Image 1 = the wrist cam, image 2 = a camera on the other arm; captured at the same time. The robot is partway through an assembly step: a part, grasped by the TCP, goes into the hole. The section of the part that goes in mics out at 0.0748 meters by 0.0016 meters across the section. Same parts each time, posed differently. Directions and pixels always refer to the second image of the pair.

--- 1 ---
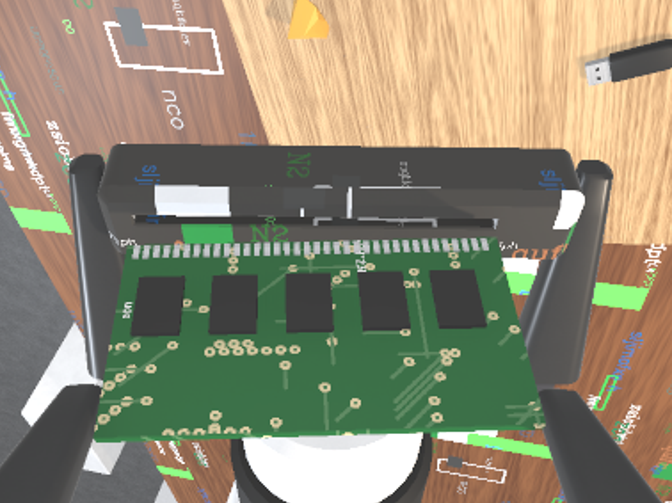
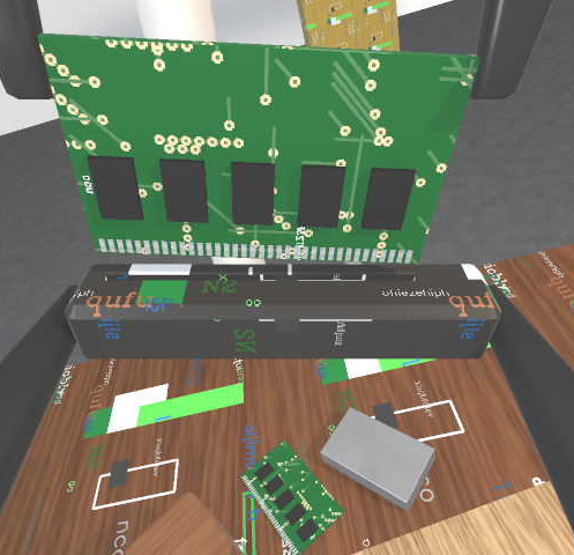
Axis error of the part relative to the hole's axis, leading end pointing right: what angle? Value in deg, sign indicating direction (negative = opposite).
-3

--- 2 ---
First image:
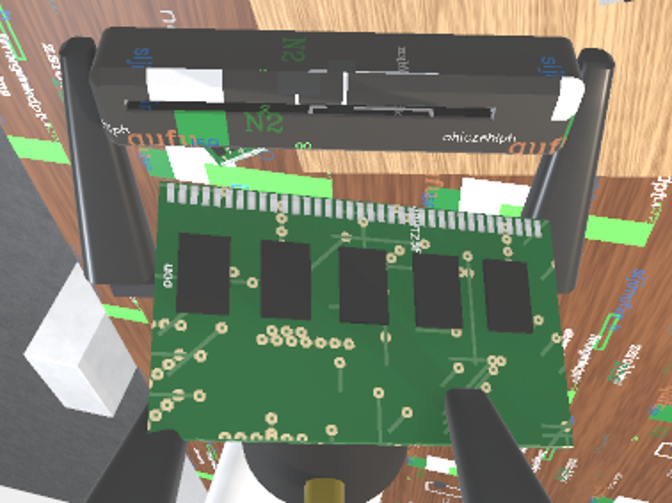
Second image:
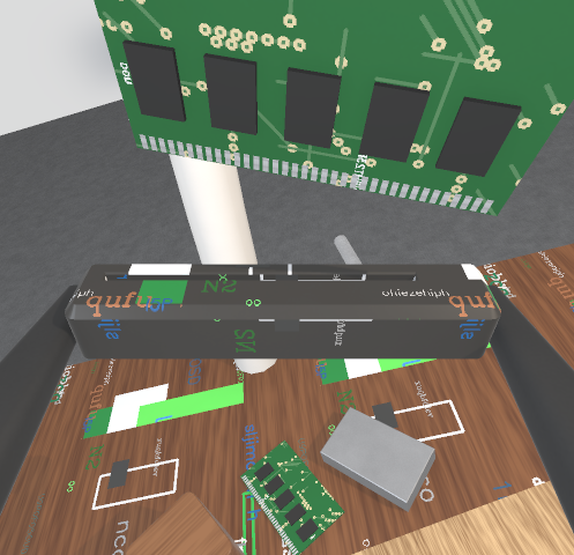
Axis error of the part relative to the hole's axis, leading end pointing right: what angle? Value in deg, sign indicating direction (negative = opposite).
-2

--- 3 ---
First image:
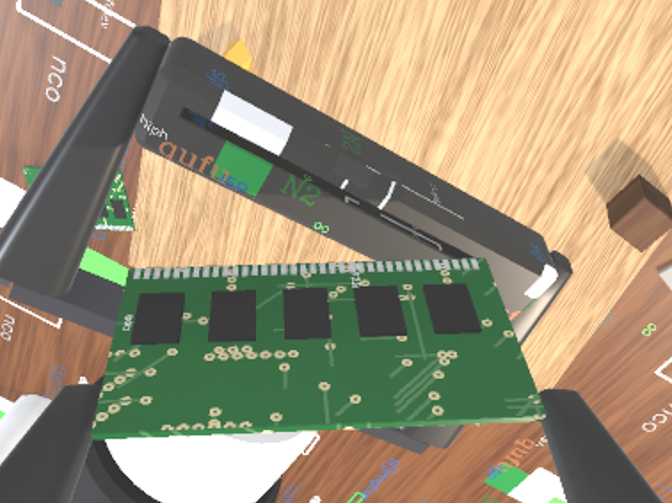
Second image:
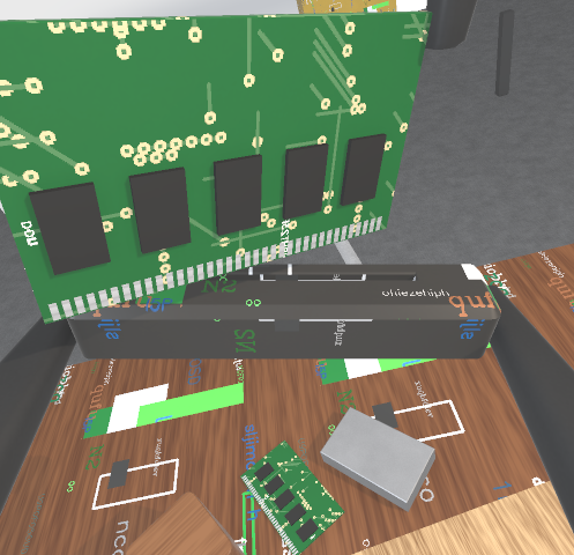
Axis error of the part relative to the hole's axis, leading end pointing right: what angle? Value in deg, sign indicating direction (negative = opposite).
-3

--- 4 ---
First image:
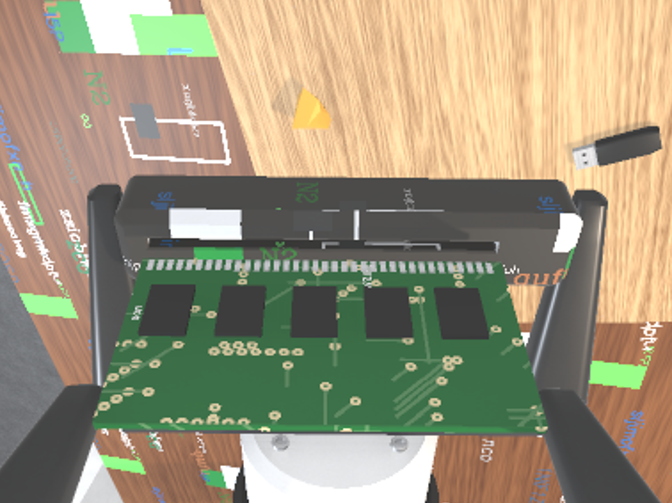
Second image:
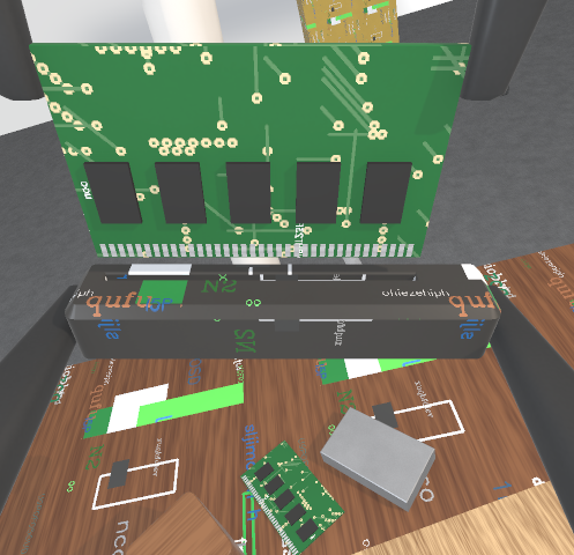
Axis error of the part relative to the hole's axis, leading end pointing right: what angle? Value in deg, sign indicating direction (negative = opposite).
0

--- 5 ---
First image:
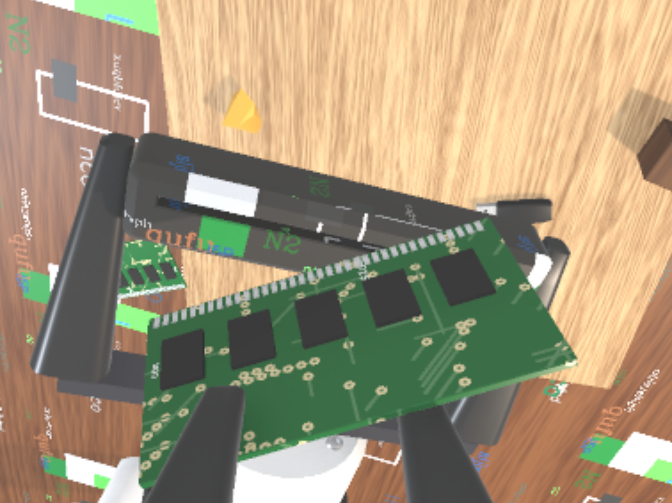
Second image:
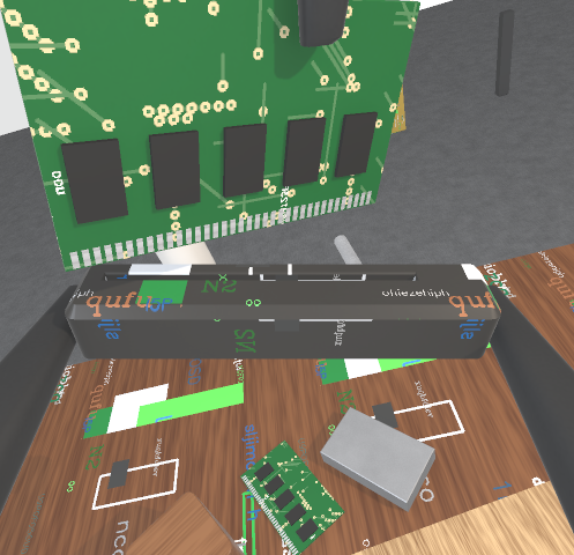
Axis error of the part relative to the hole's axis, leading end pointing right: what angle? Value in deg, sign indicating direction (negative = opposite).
-5

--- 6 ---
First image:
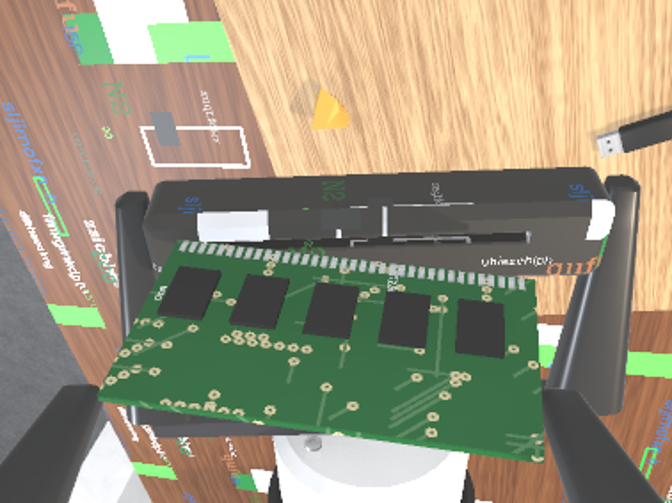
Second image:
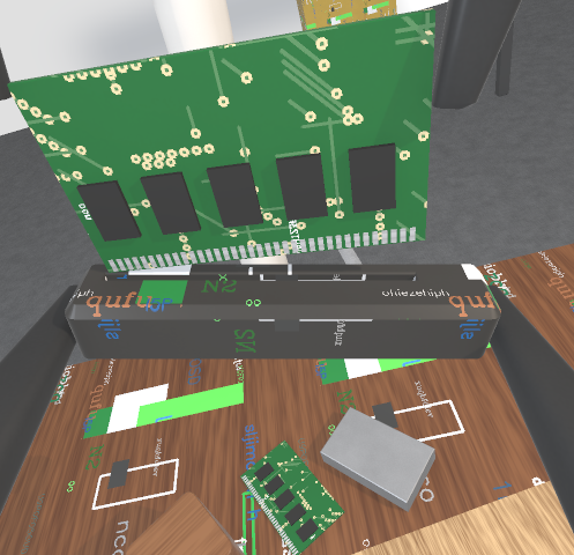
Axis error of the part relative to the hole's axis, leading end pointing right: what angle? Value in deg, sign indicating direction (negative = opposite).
10
